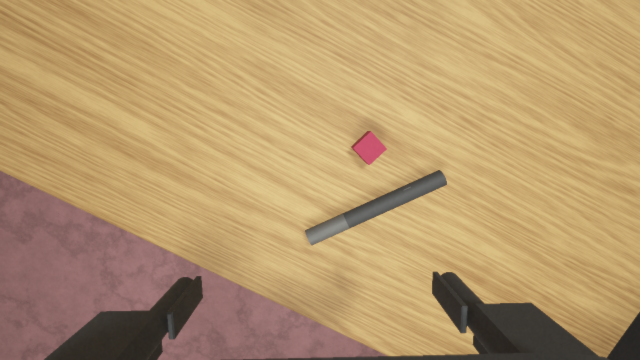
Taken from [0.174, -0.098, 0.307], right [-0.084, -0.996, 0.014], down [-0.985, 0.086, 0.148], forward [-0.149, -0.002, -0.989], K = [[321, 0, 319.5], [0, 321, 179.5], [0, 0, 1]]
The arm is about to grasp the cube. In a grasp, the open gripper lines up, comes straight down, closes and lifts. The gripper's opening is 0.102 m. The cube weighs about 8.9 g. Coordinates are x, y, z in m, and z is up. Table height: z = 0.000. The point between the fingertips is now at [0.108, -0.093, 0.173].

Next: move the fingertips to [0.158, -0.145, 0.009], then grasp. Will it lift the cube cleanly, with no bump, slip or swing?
Yes.

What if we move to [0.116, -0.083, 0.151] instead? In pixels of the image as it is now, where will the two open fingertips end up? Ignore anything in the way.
[194, 252] and [395, 248]

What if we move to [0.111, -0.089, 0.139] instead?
[215, 251] and [401, 247]

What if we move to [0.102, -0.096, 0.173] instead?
[211, 297] and [439, 293]

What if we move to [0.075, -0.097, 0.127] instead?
[242, 300] and [411, 296]

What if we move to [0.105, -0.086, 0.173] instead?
[186, 294] and [415, 289]

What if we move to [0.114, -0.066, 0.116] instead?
[189, 236] and [354, 233]

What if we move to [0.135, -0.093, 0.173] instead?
[193, 227] and [429, 223]

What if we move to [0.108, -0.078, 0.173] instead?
[169, 289] and [398, 285]
